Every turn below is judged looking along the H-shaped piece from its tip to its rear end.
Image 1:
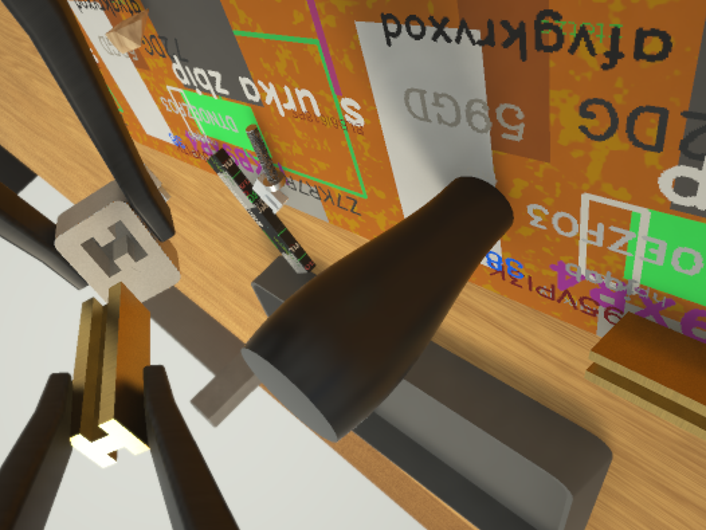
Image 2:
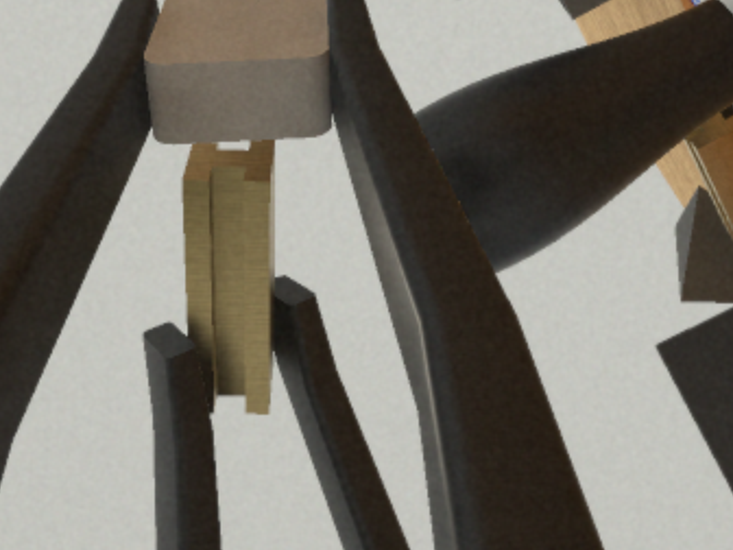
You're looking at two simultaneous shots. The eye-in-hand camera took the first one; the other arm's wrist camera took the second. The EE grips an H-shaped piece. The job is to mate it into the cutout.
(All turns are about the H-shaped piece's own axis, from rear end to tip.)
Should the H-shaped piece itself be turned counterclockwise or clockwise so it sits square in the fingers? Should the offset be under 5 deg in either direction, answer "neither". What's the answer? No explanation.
Counterclockwise

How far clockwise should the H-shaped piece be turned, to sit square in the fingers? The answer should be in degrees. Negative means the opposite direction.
-31
